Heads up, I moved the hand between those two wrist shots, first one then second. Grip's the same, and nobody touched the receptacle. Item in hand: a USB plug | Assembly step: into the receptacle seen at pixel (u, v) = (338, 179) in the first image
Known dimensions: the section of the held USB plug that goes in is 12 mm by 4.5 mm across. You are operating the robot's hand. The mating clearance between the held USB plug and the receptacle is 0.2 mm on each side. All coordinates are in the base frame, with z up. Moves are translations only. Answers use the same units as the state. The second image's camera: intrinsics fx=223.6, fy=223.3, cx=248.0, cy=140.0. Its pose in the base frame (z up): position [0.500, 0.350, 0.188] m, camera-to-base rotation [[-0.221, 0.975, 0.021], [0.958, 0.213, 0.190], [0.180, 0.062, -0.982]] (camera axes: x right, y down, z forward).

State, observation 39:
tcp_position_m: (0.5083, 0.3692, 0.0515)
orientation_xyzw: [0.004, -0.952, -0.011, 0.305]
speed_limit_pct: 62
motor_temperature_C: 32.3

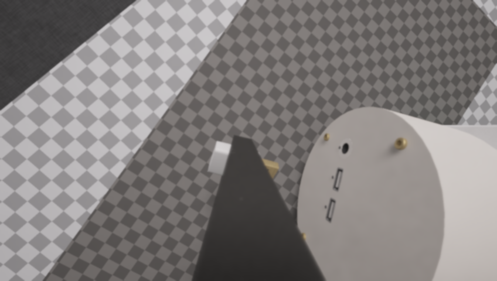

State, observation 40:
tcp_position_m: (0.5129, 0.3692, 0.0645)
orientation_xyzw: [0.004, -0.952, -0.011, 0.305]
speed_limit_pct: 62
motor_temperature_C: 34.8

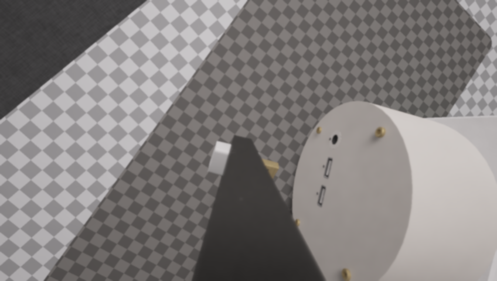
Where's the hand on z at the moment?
0.0645 m

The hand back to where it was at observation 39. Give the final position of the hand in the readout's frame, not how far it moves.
(0.5083, 0.3692, 0.0515)
